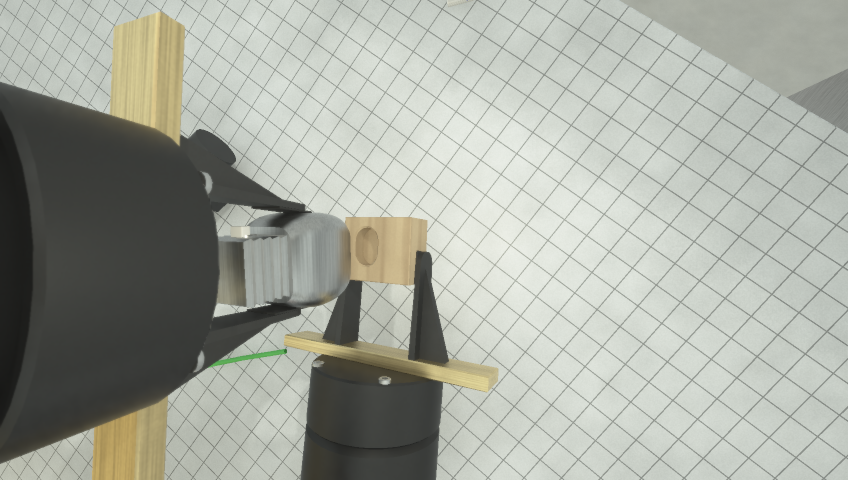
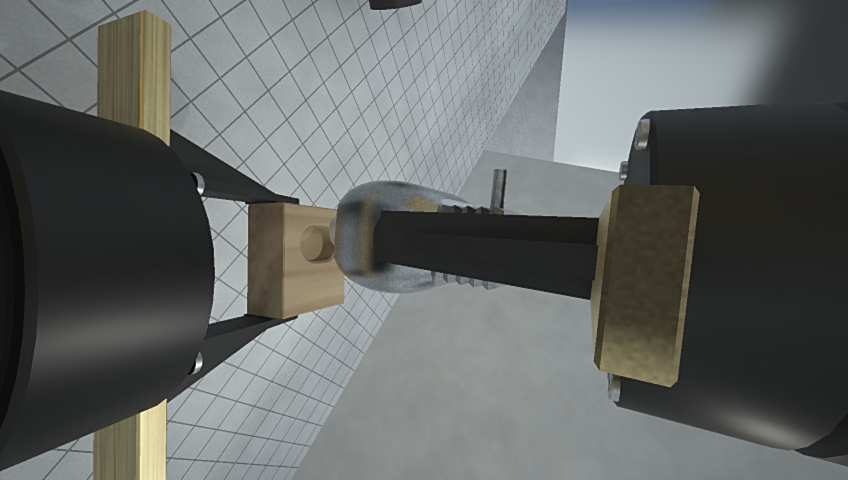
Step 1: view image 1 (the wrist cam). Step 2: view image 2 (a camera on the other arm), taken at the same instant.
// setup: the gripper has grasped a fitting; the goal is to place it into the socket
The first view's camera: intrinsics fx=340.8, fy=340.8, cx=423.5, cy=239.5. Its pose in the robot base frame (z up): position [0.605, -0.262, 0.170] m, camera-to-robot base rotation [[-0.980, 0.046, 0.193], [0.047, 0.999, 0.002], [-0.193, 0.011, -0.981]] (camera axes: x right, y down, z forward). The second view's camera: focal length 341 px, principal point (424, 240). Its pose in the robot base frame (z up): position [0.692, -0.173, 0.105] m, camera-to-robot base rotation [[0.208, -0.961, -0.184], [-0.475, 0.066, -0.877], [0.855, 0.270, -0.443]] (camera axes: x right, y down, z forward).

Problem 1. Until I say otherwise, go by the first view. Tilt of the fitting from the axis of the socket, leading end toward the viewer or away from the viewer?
away

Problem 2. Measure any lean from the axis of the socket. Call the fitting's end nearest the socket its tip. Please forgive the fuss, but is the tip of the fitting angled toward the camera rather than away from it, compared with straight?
No

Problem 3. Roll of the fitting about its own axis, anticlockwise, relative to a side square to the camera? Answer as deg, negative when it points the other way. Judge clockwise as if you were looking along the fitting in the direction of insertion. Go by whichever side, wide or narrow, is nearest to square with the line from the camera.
-11

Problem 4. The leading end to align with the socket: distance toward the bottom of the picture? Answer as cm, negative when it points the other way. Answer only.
-0.2

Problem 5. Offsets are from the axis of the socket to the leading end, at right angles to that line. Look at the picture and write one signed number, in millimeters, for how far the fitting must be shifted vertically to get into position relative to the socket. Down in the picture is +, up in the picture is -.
-2 mm

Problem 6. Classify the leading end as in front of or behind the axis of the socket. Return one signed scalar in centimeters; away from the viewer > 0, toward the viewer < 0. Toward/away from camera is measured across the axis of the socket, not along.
+0.4

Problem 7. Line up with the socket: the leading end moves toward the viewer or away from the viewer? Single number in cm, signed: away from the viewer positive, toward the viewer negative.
-0.4

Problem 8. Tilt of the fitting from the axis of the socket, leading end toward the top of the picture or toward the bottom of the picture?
up

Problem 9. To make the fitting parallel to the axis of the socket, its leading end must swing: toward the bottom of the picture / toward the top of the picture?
down
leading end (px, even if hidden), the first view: (338, 251)
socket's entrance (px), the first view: (365, 246)
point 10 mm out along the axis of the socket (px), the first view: (351, 246)
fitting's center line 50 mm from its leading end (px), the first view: (236, 270)
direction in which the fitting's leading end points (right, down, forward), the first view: [0.36, -0.08, 0.93]
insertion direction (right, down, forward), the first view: [0.44, 0.03, 0.90]
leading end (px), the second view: (348, 230)
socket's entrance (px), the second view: (320, 243)
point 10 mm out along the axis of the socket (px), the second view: (343, 243)
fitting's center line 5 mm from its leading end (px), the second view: (359, 231)
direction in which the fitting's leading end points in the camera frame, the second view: [-0.85, -0.10, 0.52]
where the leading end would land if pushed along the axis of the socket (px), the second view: (316, 230)
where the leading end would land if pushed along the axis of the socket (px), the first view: (357, 250)
